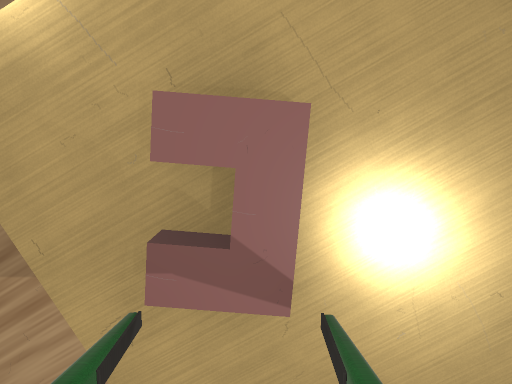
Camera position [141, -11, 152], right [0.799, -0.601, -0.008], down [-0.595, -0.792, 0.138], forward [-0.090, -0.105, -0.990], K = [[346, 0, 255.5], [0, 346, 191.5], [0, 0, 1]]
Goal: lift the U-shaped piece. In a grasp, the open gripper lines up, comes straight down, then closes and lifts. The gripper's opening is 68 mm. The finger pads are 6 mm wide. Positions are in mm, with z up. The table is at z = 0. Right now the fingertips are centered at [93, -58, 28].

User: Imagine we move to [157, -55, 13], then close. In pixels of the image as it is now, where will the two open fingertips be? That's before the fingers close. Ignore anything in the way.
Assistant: [270, 206] and [437, 207]

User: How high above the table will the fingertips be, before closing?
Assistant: 13 mm

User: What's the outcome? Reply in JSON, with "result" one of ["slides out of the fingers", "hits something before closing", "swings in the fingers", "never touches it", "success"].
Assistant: {"result": "hits something before closing"}
